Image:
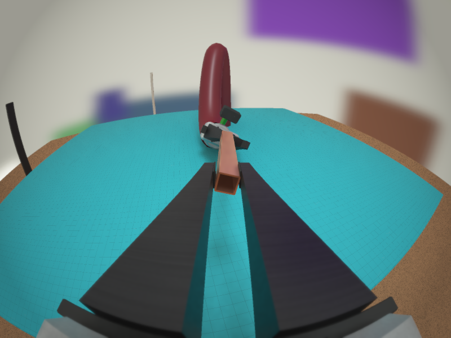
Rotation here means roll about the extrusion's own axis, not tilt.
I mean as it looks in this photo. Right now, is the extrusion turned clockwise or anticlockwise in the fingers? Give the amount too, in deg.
clockwise, 13.8°
